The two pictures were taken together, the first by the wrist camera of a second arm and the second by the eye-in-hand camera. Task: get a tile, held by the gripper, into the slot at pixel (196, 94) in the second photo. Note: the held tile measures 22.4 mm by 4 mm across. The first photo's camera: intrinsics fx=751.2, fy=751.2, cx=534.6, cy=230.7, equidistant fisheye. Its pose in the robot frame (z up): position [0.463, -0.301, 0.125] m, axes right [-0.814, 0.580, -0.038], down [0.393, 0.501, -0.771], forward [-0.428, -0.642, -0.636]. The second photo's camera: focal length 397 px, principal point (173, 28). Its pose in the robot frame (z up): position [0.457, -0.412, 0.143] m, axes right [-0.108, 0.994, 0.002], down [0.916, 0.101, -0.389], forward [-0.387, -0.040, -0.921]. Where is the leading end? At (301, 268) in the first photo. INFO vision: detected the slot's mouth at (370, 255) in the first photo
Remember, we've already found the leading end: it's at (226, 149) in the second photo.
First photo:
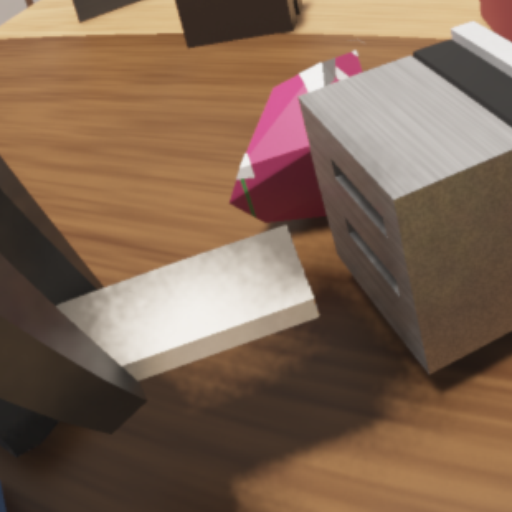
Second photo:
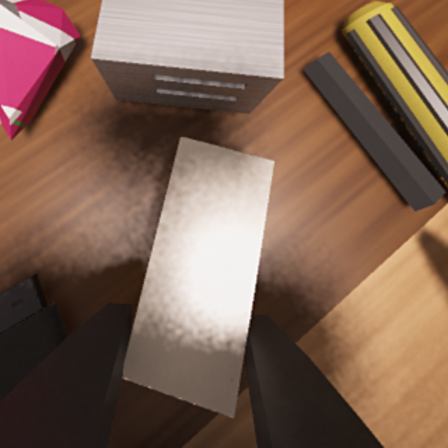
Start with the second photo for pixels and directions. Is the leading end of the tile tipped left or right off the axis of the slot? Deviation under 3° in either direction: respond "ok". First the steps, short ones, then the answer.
Leading end at (226, 149)
30 mm back along its center line: (197, 291)
If it were straight, that would be at (218, 295)
The difference has a component of 21.2 px left
At about 4.77 px/mm, that's 21.2 / 4.77 = 4.4 mm
Its rear end leans asin(4.4 / 30) = 8° that way, so its leading end points right
So: Right
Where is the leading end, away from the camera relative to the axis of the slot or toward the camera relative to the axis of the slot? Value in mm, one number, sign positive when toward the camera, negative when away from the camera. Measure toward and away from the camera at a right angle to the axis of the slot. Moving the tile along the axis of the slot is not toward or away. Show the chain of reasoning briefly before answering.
The second photo: leading end at (226, 149), slot at (196, 94)
The first photo: leading end at (301, 268), slot at (370, 255)
Let g be the gap along the axis, d the offset away from the second photo's camera, and s the offset to the right in the second photo
s ≈ 8.6 mm
In the second photo it looks 12.2 mm out along the axis: 0.97 g + 0.23 d - 0.01 s = 12.2
In the first photo it looks -2.9 mm across the axis (down is positive): 0.8 d + 0.6 s = -2.9
Solving: g = 15.1 mm, d = -10.1 mm
So: 10.1
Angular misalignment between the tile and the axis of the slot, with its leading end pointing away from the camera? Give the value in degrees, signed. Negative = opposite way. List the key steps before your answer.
If it were straight, the tile would be seen about 83° from end-on
It's seen about 82° from end-on
Its rear end leans 83 - 82 = 1° toward the camera, so its leading end points away from the camera
So: 1
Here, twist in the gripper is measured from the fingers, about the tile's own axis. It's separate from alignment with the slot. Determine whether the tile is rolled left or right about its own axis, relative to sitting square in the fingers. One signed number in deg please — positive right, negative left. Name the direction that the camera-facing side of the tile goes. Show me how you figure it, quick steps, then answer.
Across its leading end, its midline runs from (181, 137) to (272, 161)
Square in the fingers, that would run from (181, 137) to (272, 161)
So it's rolled about 0°
So: 0
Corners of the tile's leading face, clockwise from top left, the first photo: (286, 224), (313, 298), (320, 316), (291, 242)
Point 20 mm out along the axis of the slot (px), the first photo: (276, 298)
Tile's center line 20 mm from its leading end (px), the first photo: (192, 305)
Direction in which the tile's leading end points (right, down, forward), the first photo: [0.89, -0.31, 0.33]
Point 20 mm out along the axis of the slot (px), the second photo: (190, 169)
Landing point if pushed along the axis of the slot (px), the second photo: (229, 88)
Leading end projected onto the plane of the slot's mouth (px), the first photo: (379, 233)
